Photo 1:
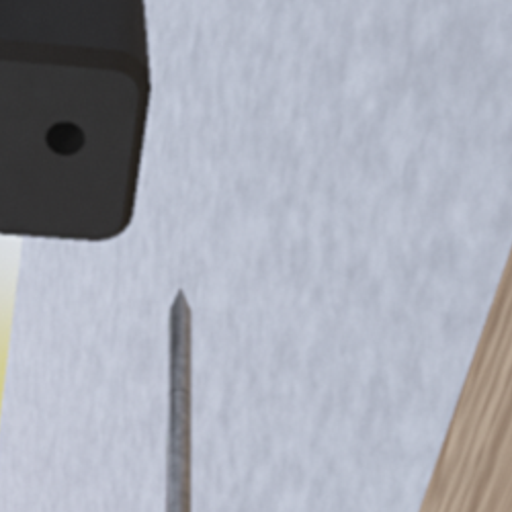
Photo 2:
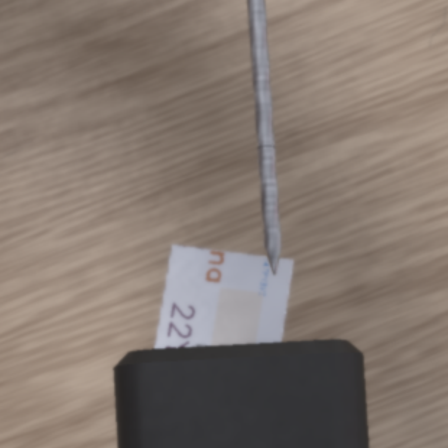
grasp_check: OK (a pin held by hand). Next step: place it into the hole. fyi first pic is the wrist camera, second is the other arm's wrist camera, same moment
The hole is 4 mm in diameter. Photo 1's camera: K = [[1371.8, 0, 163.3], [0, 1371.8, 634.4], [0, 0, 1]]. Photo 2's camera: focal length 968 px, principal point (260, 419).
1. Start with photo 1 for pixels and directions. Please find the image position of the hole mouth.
(65, 138)

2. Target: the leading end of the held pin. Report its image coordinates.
(180, 289)

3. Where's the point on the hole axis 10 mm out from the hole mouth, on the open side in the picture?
(66, 203)

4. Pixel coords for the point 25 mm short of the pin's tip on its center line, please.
(178, 472)

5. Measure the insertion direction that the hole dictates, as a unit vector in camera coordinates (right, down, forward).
[-0.05, -0.83, 0.56]

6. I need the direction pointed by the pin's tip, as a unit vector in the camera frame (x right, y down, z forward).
[0.01, -0.81, 0.58]

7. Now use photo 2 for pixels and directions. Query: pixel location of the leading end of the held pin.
(274, 275)

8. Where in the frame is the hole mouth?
(213, 364)

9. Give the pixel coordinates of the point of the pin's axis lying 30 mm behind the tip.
(257, 29)

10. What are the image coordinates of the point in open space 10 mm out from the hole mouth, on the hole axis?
(208, 274)

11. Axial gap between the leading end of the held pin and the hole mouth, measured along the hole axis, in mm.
11.7 mm

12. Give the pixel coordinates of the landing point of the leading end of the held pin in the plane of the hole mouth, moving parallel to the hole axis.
(280, 369)

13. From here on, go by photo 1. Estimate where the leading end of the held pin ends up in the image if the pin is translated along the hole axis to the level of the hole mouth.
(173, 215)

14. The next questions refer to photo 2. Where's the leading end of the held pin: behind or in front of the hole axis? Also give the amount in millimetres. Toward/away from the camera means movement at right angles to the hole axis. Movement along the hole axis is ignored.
Behind, 12.6 mm

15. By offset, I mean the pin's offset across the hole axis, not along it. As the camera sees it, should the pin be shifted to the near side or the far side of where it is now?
the near side

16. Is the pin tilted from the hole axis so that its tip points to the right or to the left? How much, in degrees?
Right, 1 deg

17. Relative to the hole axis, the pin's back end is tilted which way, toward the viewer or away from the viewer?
Toward

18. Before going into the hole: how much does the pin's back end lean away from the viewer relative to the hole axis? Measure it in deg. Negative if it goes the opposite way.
-4

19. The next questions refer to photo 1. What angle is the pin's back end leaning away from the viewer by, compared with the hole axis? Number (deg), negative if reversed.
-1
